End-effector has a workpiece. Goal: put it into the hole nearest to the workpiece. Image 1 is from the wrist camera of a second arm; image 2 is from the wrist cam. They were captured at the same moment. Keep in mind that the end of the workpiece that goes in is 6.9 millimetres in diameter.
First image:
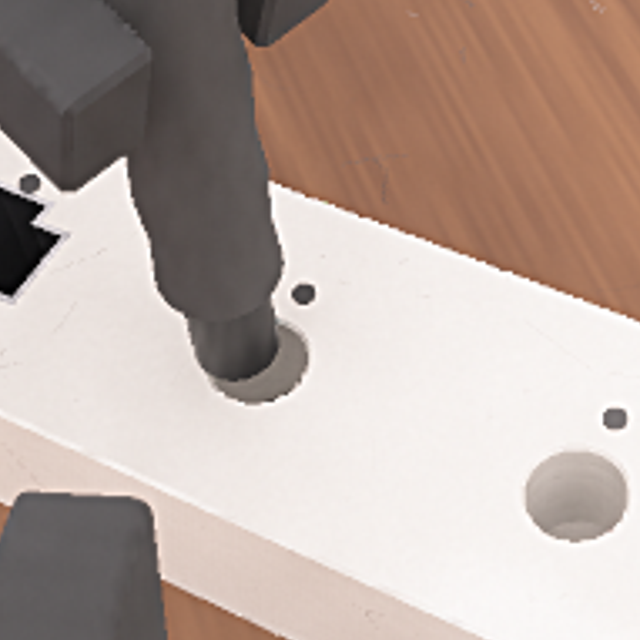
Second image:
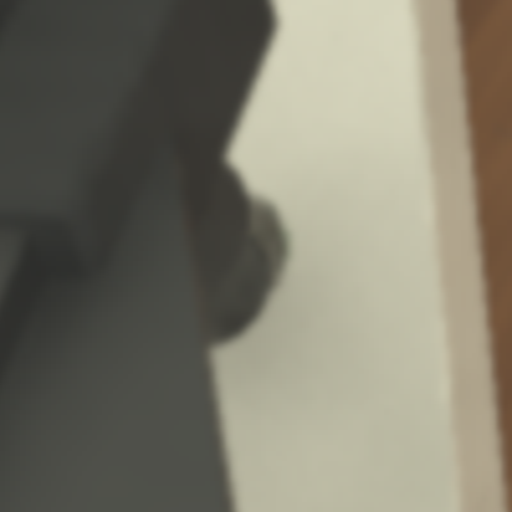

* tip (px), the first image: (237, 346)
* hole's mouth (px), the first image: (258, 359)
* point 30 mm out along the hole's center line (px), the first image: (187, 109)
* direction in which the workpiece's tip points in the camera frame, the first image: [0.00, 0.59, 0.81]
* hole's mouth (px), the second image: (220, 257)
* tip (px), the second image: (216, 291)
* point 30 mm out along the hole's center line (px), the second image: (49, 111)
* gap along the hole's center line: 0.4 mm
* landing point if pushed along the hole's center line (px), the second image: (217, 293)
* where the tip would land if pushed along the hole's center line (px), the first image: (238, 348)

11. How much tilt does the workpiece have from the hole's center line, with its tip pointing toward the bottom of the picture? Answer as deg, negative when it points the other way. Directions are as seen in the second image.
5

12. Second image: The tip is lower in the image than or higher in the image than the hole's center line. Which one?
lower

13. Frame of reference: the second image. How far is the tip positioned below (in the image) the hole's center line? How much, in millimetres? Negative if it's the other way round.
2.1
